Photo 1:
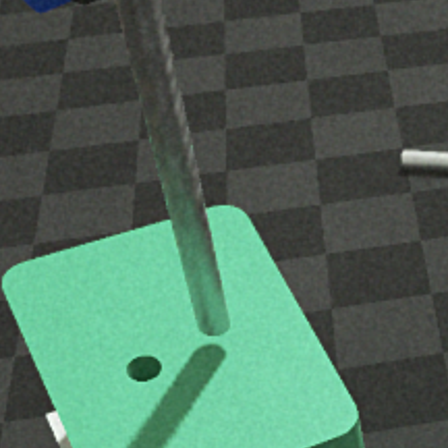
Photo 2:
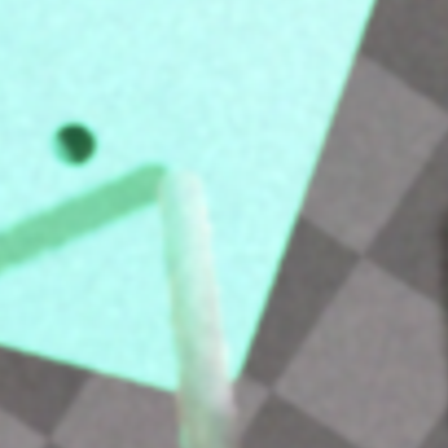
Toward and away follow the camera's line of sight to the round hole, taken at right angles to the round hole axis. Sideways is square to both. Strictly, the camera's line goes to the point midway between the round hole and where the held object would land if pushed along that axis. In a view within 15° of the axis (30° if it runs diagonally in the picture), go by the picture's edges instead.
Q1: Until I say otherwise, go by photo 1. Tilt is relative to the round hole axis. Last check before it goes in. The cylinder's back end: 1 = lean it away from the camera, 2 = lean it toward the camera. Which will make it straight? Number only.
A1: 1

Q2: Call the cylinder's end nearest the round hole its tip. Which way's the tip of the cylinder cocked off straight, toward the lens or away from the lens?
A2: Away

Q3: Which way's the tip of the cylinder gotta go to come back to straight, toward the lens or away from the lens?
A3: Toward

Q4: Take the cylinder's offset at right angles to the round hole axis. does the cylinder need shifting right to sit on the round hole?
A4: no

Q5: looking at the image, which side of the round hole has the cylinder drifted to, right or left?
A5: right

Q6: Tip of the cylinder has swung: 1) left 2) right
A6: 1

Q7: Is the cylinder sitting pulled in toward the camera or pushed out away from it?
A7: Pushed out away from the camera, 0.9 mm.
